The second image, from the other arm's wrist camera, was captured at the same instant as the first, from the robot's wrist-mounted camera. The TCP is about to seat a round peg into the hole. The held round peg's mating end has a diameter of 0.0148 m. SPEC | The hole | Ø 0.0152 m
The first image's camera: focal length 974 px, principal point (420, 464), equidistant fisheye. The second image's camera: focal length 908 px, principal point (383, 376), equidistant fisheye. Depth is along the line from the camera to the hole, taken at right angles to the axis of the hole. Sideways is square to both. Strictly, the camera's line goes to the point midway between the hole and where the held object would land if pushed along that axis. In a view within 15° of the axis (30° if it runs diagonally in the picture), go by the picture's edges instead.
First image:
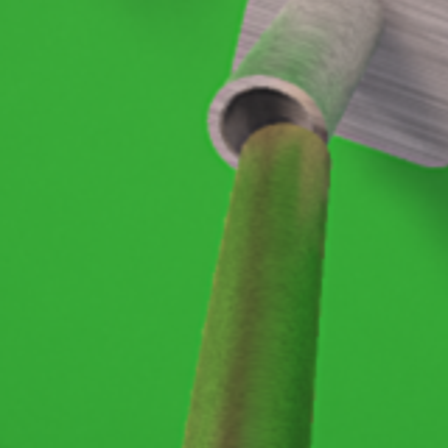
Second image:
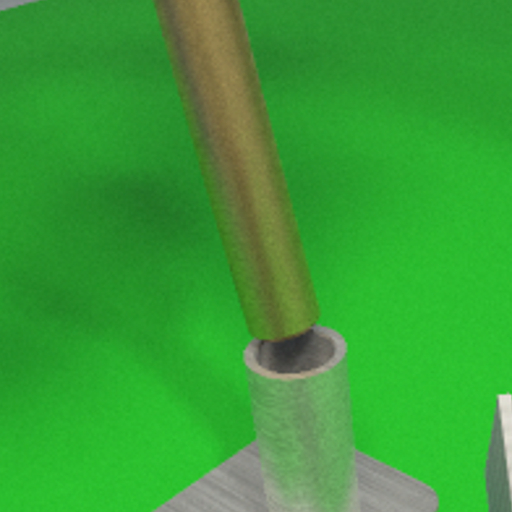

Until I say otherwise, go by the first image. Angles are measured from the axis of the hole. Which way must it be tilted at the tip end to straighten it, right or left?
right
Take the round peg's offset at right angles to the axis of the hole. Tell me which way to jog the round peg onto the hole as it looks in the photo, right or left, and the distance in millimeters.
Left, 5.0 millimeters
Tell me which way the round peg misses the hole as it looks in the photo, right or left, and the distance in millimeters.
Right, 5.0 millimeters
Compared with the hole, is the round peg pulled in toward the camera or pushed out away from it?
Pushed out
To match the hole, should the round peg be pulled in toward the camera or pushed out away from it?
Pulled in
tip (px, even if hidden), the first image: (285, 158)
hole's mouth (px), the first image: (266, 130)
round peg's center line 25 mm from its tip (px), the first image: (272, 253)
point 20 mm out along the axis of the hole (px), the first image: (227, 195)
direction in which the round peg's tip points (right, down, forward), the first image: [-0.03, -0.77, 0.64]
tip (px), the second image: (286, 327)
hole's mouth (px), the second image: (294, 350)
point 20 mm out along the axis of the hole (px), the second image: (284, 258)
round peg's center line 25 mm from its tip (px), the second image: (252, 209)
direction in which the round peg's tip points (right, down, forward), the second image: [0.21, 0.86, 0.46]
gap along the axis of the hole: 2.4 mm
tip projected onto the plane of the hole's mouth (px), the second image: (287, 337)
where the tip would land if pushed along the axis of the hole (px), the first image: (290, 151)
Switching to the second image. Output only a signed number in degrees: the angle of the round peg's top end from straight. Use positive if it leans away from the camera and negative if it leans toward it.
7
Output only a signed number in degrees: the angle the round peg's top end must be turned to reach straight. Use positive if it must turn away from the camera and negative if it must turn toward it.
-7
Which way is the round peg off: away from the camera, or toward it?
away
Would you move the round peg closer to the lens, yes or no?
Yes
